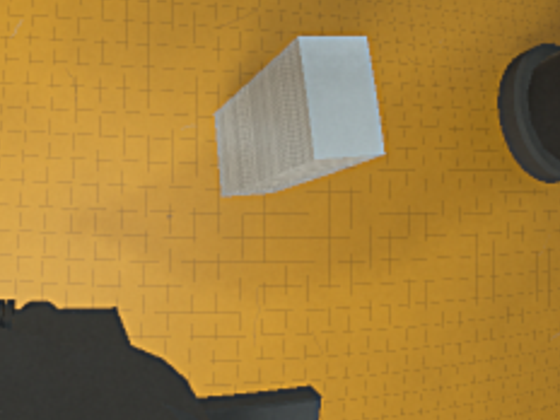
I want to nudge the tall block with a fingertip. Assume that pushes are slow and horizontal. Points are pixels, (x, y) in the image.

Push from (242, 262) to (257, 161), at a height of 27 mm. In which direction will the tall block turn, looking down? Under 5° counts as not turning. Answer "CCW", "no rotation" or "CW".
no rotation
